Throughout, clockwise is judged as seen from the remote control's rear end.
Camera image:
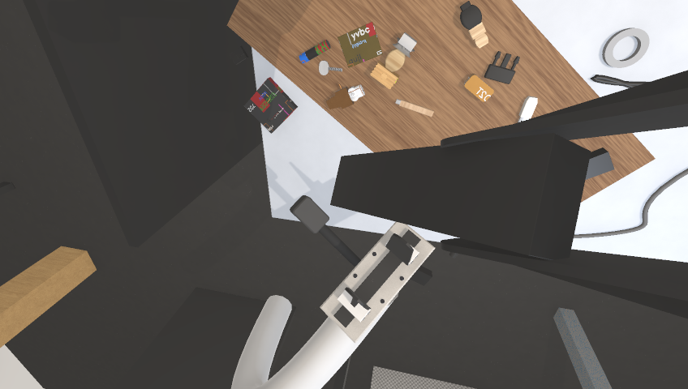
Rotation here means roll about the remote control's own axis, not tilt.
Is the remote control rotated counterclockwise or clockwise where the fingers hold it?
clockwise

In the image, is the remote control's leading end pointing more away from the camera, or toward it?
away
